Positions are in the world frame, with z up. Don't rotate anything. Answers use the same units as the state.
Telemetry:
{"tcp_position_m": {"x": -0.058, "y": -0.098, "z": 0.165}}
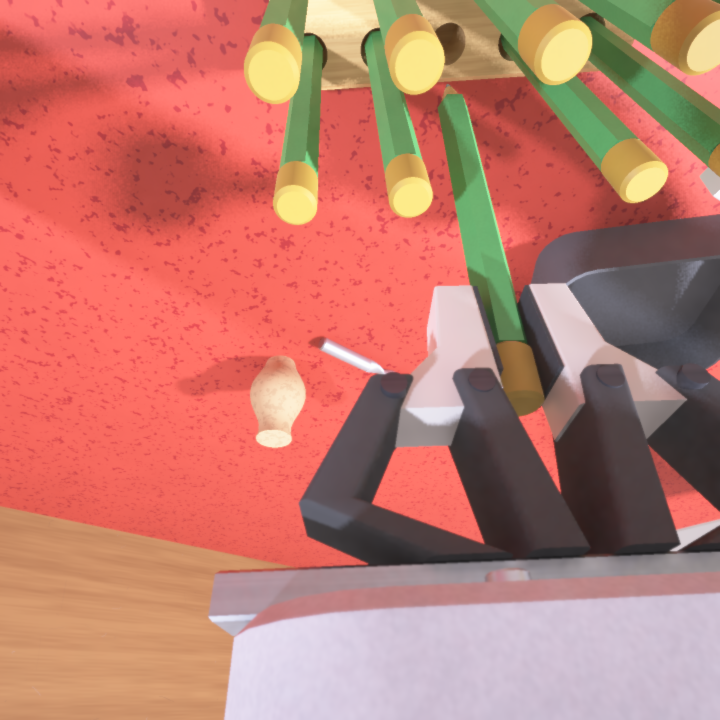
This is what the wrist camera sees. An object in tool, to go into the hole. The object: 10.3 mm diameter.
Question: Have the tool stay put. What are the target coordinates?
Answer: {"x": -0.058, "y": -0.098, "z": 0.165}
